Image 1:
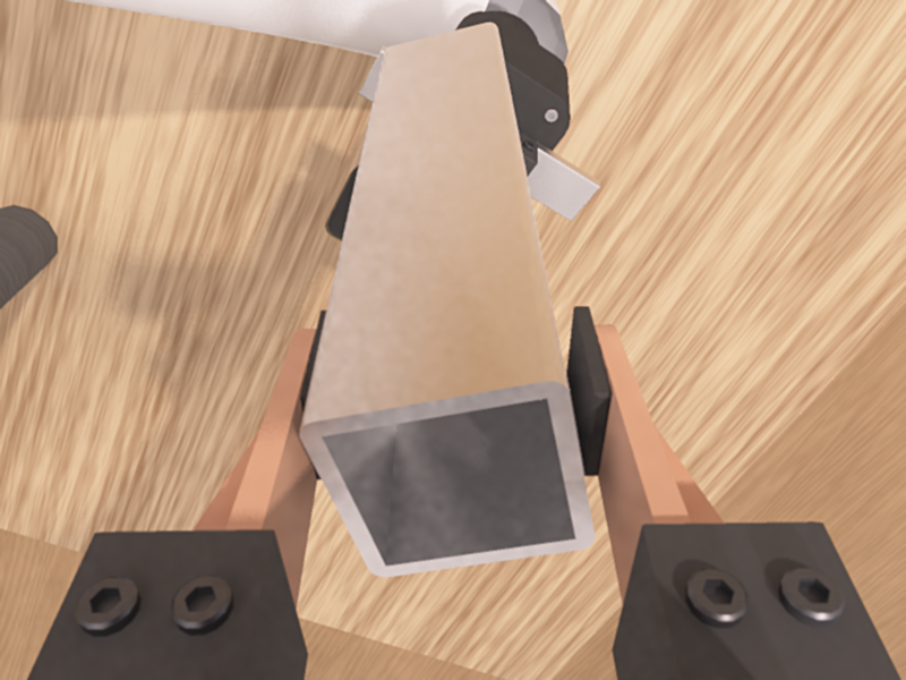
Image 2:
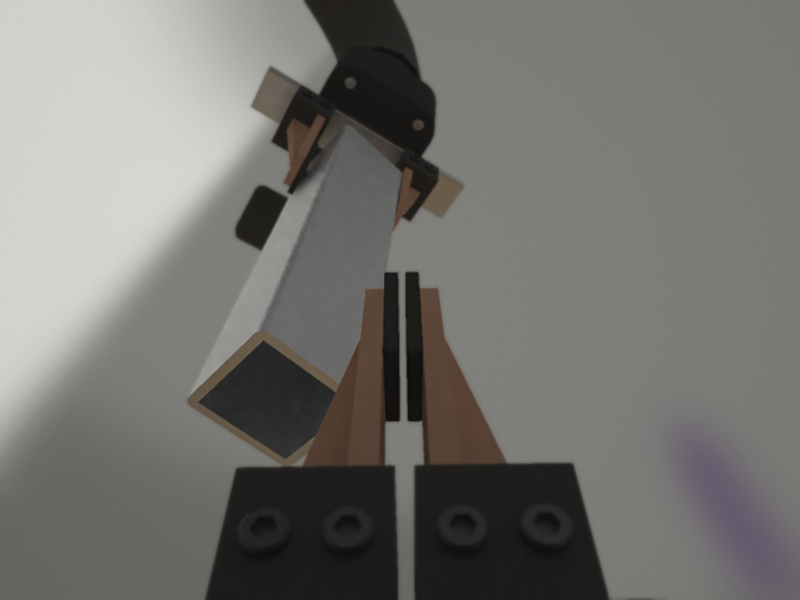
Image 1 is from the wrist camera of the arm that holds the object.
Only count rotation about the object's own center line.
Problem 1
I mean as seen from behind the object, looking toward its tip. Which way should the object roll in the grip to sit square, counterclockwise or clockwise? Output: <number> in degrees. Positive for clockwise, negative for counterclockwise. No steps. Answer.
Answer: 12
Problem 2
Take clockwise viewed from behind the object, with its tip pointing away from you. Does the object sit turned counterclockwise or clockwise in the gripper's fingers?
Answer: counterclockwise
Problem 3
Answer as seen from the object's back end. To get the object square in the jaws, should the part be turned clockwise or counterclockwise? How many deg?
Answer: clockwise, 12°
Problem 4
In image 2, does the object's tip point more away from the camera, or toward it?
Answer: toward
